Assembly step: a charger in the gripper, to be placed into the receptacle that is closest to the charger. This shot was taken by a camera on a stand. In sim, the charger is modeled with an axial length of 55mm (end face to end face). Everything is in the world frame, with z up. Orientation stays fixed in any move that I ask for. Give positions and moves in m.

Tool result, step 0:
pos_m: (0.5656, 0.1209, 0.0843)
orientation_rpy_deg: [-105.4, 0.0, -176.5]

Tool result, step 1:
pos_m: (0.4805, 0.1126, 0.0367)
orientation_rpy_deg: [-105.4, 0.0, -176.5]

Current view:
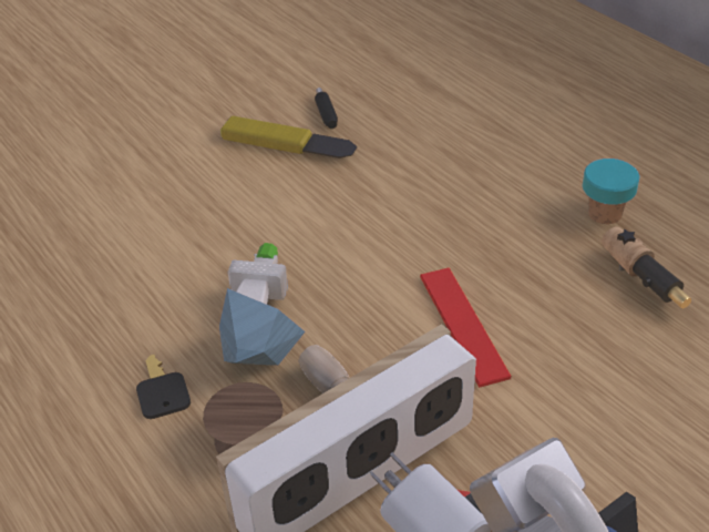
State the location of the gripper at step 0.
(0.5656, 0.1209, 0.0843)
